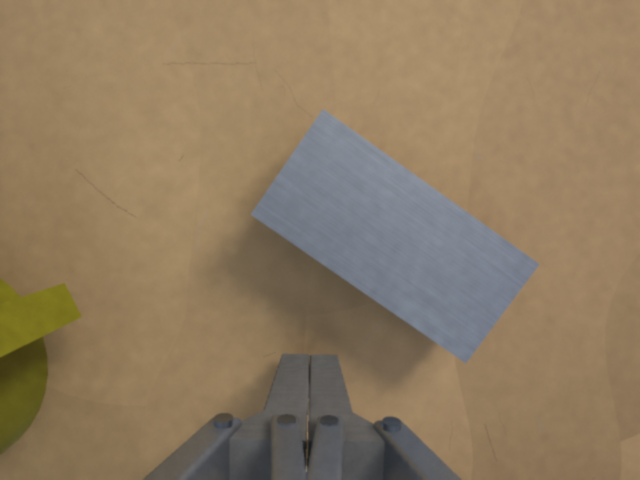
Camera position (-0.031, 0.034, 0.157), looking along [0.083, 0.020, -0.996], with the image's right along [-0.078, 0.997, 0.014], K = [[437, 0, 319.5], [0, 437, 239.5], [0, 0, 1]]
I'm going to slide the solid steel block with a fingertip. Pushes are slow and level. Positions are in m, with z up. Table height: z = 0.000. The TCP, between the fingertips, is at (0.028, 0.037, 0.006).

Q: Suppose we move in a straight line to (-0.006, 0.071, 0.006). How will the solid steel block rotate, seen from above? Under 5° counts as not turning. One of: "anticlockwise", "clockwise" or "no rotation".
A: anticlockwise

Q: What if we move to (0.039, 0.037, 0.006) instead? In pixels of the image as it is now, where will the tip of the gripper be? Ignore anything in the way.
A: (307, 399)

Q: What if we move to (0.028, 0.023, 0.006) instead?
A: (271, 367)

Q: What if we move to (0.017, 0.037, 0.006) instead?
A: (311, 339)

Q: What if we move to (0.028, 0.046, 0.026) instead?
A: (339, 396)
